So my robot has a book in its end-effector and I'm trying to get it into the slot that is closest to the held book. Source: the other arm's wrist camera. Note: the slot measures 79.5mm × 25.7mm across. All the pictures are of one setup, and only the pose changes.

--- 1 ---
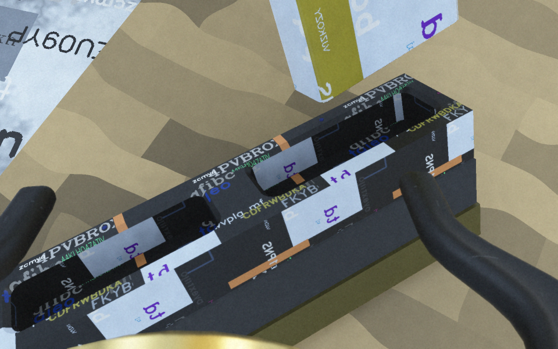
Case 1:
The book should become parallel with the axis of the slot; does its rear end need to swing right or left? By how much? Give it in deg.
Right, 1°
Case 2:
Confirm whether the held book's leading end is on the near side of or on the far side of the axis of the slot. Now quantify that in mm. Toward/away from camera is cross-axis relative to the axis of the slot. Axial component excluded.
Far side, 27 mm
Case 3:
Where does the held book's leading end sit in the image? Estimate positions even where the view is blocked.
(377, 53)

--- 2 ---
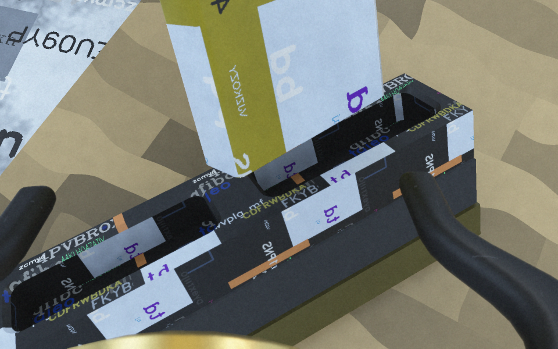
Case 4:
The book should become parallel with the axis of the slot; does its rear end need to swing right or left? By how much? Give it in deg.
Left, 4°
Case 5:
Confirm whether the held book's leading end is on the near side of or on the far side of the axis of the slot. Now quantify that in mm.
Near side, 11 mm
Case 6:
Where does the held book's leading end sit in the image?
(300, 127)

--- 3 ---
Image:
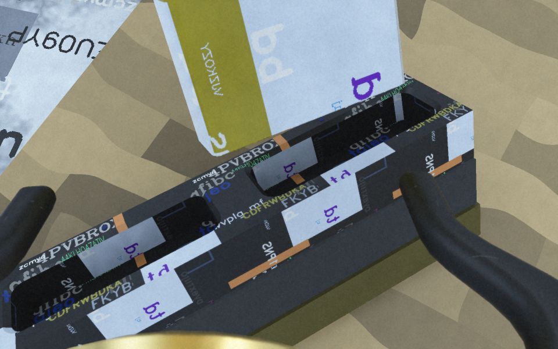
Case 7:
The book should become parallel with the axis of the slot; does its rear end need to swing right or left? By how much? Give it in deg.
Left, 2°
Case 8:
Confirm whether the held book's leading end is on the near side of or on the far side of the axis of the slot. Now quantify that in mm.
Near side, 15 mm
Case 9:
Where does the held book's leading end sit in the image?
(302, 111)

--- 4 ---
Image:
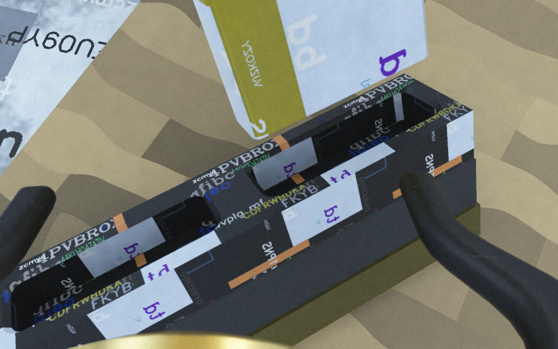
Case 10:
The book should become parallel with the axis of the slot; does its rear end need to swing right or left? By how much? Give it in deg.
0°
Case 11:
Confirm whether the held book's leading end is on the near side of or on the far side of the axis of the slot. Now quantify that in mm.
0 mm
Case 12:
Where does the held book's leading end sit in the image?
(331, 87)

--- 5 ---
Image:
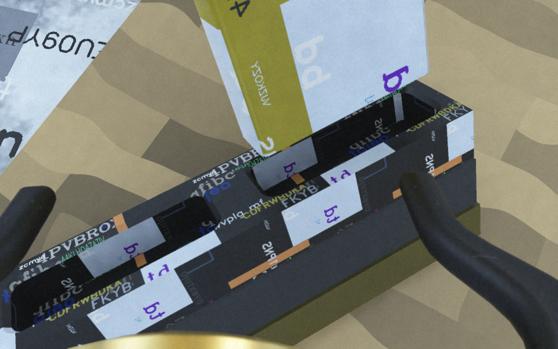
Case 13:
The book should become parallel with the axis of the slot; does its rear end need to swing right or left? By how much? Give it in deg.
0°
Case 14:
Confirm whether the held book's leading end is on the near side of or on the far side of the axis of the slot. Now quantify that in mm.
0 mm
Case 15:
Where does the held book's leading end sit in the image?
(336, 103)

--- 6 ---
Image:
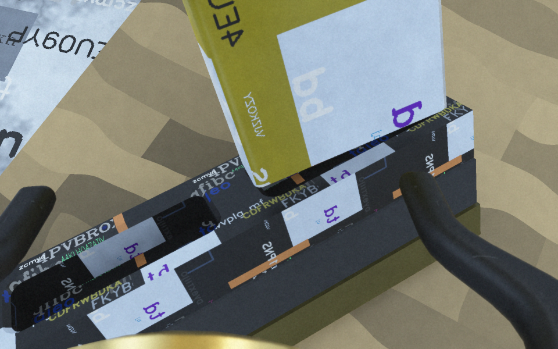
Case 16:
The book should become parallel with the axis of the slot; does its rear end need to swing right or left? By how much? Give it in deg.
0°
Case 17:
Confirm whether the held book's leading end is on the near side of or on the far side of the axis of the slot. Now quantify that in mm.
Near side, 17 mm
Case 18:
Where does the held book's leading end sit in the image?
(342, 134)
